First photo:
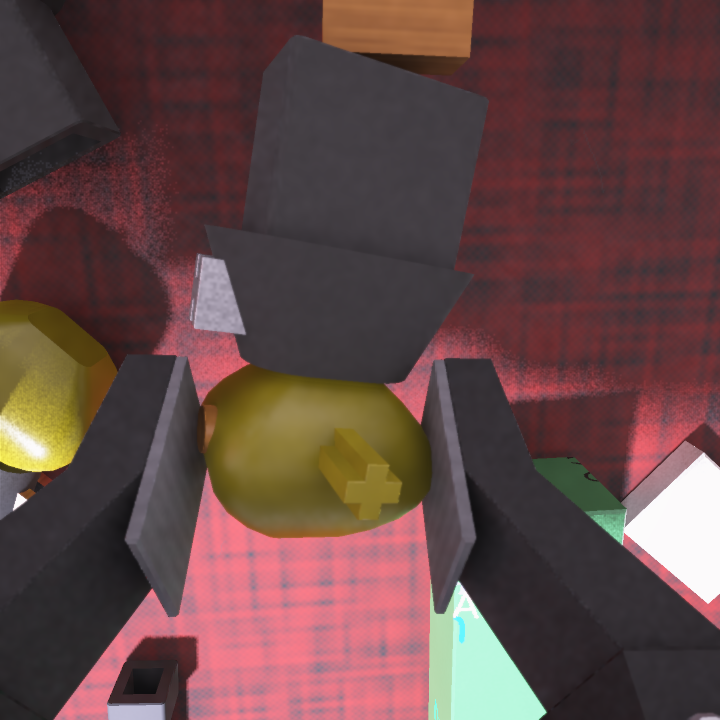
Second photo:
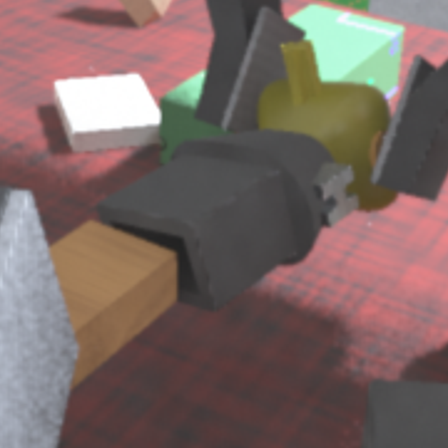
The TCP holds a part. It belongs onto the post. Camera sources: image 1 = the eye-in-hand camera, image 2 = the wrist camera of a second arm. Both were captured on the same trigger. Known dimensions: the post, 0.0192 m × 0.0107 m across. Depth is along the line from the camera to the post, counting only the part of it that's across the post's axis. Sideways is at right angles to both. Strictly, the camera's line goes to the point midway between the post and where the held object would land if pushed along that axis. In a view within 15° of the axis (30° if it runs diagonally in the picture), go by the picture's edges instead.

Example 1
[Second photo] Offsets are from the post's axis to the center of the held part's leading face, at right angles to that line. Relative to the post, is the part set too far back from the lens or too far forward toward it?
Too far forward toward the lens, 1.8 mm.

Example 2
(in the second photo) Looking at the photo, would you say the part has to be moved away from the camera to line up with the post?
Yes

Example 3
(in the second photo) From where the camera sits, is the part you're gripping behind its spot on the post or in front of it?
In front

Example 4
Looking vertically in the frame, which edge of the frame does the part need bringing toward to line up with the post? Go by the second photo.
The top edge

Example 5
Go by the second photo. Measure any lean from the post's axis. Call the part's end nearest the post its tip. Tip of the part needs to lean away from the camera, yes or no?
No
